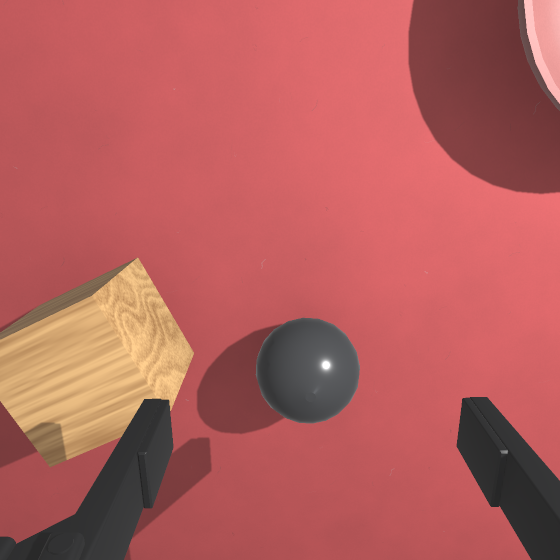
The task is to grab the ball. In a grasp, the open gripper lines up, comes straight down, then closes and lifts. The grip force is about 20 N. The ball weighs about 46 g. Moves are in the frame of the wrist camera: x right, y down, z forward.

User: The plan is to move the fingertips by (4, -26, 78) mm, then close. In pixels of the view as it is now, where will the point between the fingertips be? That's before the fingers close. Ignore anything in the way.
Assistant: (310, 319)

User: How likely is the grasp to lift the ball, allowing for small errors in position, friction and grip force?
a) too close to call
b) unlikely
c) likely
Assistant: b
